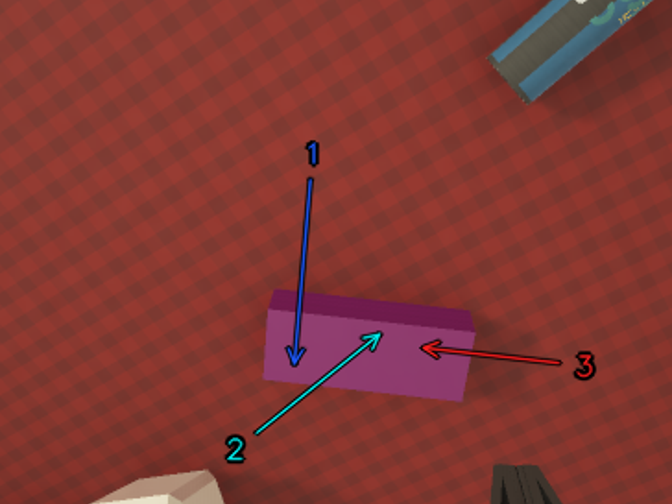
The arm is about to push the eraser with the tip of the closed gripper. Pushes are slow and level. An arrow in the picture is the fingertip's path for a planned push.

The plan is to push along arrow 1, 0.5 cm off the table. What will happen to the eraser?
It slides, and turns counterclockwise by about 35° (seen from above).
